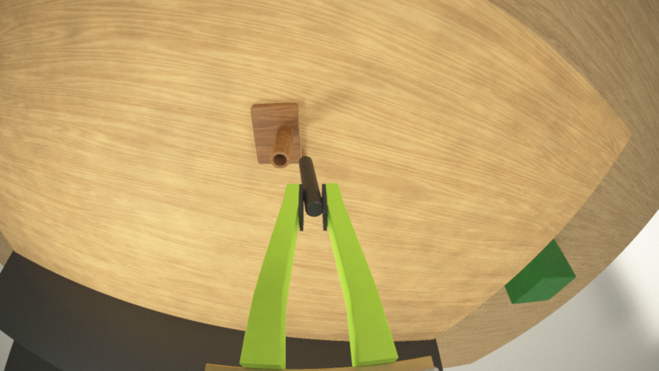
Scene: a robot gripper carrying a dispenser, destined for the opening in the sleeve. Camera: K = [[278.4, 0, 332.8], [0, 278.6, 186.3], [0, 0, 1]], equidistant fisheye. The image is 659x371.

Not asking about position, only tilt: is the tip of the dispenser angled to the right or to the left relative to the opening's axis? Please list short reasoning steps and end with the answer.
Tip at [303, 148]
50 mm back along its center line: [307, 171]
If it were straight, that would be at [300, 181]
The difference has a component of 5.0 px to the right
At about 1.27 px/mm, that's 5.0 / 1.27 = 3.9 mm
Its rear end leans asin(3.9 / 50) = 4° that way, so its tip points to the left
Answer: Left

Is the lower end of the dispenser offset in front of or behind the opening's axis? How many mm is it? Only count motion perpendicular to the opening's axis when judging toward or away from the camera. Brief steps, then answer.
Tip at [303, 148], opening at [279, 160]
Gap along the axis ≈ 2.4 mm
Pushed straight in, it lands at [303, 147]
Its miss has a component of 15.9 px toward the viewer
Scale that way ≈ 0.87 px/mm
Offset = 15.9 / 0.87 = 18.3 mm
Answer: 18.3 mm in front

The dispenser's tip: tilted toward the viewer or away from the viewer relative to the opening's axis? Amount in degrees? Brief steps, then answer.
If it were straight, the dispenser would be seen about 32° from end-on
It's seen about 21° from end-on
Its rear end leans 32 - 21 = 11° toward the viewer, so its tip points away from the viewer
Answer: 11 degrees away

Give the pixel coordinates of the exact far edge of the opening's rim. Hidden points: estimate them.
[279, 165]

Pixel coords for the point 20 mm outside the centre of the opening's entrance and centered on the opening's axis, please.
[277, 172]

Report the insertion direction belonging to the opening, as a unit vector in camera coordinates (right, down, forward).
[-0.05, -0.64, 0.77]
